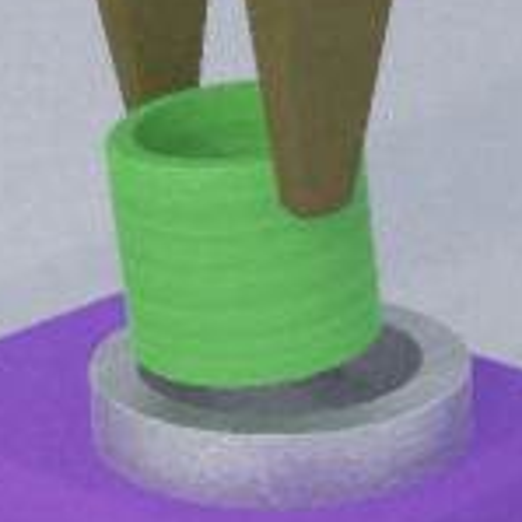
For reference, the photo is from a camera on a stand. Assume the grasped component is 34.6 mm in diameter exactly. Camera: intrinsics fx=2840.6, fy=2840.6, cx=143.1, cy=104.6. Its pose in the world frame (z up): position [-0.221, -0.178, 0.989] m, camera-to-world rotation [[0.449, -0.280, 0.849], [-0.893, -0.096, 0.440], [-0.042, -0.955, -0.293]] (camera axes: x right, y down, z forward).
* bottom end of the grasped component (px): (257, 330)
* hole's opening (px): (279, 358)
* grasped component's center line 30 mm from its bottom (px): (231, 127)
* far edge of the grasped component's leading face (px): (255, 281)
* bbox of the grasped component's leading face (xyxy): [133, 279, 382, 386]
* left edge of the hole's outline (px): (136, 362)
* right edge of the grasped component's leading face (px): (382, 317)
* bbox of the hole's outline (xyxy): [137, 306, 422, 415]
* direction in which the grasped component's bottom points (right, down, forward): [0.13, 0.93, 0.33]
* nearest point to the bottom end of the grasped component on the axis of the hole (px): (278, 319)
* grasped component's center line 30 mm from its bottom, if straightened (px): (250, 122)
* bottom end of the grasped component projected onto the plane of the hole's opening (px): (258, 370)

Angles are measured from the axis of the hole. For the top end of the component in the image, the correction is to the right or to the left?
right

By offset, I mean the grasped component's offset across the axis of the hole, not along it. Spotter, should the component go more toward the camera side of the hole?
No

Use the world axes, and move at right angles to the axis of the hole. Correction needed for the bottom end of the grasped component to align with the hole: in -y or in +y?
-y

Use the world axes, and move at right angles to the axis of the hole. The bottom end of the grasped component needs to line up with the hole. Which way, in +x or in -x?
+x

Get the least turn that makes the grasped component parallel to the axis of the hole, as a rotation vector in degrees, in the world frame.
[3, 4, 0]

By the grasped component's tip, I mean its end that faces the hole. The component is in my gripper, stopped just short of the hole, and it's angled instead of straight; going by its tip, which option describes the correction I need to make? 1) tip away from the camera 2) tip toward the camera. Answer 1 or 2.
2

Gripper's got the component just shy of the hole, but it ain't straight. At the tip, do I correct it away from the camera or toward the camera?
Toward

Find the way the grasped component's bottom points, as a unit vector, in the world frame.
[0.08, -0.06, -1.00]
